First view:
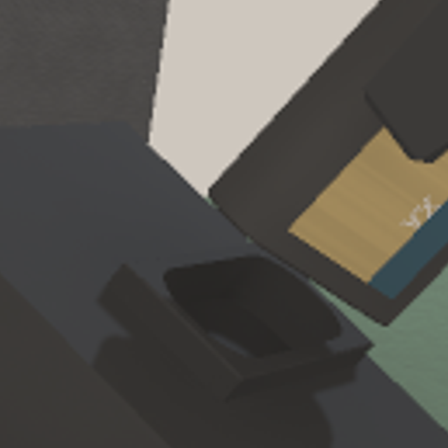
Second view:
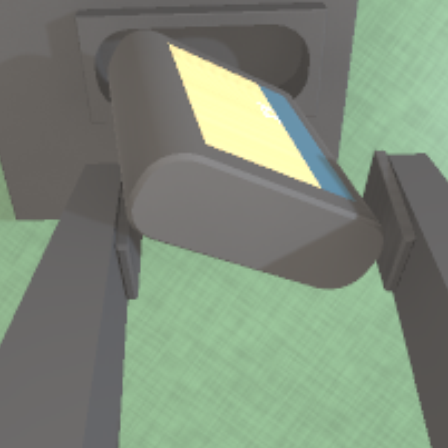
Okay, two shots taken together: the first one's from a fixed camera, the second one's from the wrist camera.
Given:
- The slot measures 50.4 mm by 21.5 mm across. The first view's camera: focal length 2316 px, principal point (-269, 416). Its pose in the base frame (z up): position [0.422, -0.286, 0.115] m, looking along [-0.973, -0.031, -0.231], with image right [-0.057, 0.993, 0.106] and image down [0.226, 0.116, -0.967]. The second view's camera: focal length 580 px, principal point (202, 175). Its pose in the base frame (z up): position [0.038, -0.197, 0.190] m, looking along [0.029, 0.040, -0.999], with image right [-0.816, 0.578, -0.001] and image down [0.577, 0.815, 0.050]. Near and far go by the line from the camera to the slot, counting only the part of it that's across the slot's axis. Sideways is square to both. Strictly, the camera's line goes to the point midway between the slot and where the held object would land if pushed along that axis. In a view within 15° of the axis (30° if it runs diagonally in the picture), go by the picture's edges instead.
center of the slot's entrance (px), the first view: (255, 304)
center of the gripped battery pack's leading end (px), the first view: (297, 261)
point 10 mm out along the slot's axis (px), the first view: (292, 261)
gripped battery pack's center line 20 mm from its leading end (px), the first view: (381, 172)
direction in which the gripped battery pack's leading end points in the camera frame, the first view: [-0.61, 0.71, 0.35]
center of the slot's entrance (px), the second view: (202, 70)
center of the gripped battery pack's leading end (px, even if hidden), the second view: (206, 92)
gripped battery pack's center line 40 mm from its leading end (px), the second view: (252, 198)
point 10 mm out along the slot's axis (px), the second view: (203, 89)
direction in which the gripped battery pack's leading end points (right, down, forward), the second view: [-0.19, -0.56, 0.81]
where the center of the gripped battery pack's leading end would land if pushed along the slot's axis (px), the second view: (205, 72)
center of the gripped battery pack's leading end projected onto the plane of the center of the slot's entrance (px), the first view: (259, 306)
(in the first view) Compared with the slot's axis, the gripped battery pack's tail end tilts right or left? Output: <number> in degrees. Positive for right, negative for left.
3
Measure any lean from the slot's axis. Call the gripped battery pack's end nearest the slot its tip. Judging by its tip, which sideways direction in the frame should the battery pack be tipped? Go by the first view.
Right
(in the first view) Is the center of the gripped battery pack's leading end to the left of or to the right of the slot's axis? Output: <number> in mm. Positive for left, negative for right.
-1
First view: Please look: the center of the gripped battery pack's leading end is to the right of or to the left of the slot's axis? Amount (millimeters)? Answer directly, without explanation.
right, 1 mm
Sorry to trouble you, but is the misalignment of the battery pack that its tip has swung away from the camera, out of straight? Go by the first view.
No
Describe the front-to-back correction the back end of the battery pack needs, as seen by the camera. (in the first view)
Leaning toward the camera
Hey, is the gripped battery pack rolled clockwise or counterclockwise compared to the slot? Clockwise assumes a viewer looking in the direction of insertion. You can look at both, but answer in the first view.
clockwise
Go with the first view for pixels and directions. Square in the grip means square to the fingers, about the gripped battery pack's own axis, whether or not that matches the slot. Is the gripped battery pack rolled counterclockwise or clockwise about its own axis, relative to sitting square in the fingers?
clockwise
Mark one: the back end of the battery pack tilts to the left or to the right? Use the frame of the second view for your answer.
right
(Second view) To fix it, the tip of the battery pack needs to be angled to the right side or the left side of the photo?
It needs to be angled to the right side.
